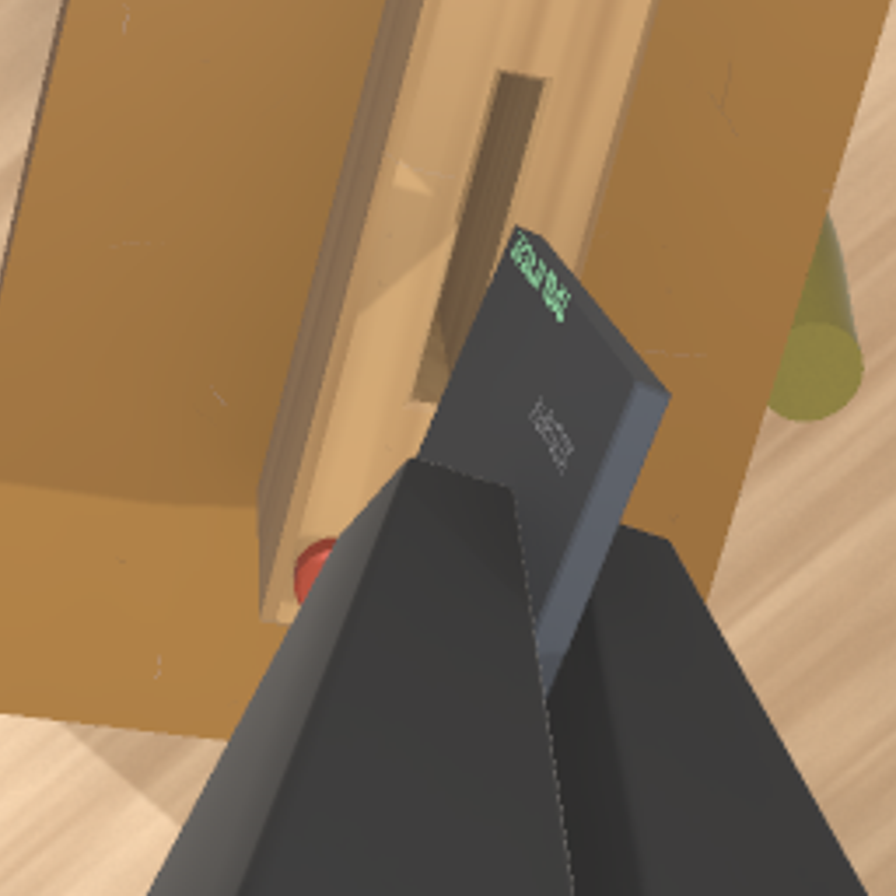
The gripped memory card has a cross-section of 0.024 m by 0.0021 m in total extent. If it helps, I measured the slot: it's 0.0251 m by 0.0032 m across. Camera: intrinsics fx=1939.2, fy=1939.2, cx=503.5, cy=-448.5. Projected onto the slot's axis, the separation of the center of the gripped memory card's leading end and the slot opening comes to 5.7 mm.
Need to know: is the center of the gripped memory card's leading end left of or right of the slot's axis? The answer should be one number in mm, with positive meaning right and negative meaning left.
-3.4
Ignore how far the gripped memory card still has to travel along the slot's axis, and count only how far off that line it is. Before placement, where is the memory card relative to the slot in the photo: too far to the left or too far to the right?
It's too far to the left.
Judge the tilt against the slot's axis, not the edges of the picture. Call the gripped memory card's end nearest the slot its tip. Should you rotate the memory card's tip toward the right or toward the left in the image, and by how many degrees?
Toward the right, 6°
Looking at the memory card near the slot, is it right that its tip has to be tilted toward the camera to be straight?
Yes
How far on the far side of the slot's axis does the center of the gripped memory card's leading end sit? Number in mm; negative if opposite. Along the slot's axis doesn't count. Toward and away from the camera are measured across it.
+7.4
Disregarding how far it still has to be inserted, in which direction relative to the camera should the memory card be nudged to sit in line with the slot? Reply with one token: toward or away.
toward
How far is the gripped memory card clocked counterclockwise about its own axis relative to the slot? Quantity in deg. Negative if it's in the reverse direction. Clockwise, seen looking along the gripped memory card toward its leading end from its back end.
-13
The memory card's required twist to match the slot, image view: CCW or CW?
CCW
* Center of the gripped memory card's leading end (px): (455, 401)
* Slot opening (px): (477, 246)
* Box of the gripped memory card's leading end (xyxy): [365, 223, 542, 583]
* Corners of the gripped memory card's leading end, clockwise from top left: (514, 223), (542, 235), (394, 583), (365, 572)
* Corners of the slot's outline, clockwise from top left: (500, 75), (546, 84), (454, 410), (410, 404)
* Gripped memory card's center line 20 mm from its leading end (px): (514, 522)
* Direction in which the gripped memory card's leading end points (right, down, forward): [-0.19, 0.08, 0.98]
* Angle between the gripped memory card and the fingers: 39°
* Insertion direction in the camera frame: [-0.13, -0.19, 0.97]
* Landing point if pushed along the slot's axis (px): (446, 350)
